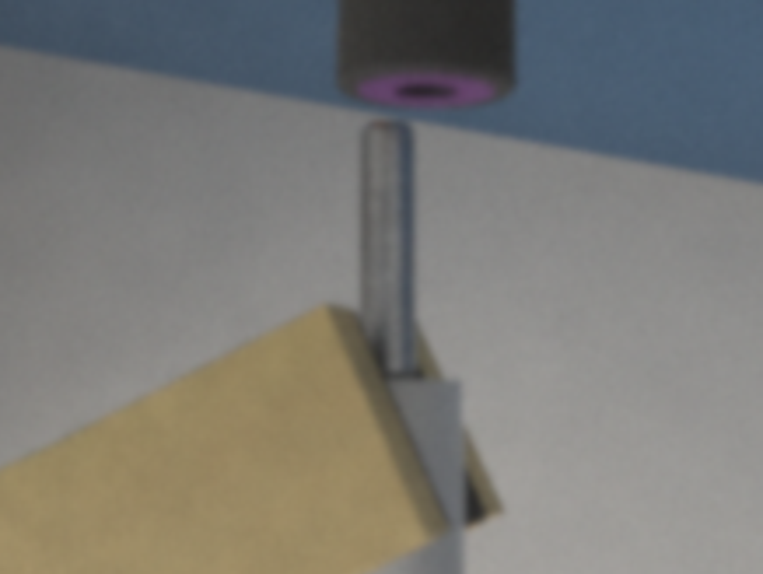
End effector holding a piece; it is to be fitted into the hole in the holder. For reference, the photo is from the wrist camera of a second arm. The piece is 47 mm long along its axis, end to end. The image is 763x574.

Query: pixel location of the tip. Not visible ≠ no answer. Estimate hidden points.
(388, 123)

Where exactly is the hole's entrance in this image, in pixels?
(426, 90)

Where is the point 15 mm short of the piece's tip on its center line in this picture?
(387, 335)

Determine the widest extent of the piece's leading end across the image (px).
37 px

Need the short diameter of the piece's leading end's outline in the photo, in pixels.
6 px

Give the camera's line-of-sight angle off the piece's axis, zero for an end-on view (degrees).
81°

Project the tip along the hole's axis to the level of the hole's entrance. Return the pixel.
(388, 112)

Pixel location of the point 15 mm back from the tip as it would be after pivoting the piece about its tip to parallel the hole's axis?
(385, 334)

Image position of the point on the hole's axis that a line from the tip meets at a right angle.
(426, 102)

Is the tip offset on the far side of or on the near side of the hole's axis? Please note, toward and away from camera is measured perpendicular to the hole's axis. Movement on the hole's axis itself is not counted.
Far side

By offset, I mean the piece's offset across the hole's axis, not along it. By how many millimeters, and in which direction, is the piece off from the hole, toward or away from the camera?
7.4 mm away from the camera

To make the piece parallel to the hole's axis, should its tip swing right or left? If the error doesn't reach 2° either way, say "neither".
neither

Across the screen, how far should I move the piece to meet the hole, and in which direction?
2.7 mm to the right

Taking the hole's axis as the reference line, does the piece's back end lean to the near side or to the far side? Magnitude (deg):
Far side, 2°

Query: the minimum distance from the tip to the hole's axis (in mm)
7.9 mm
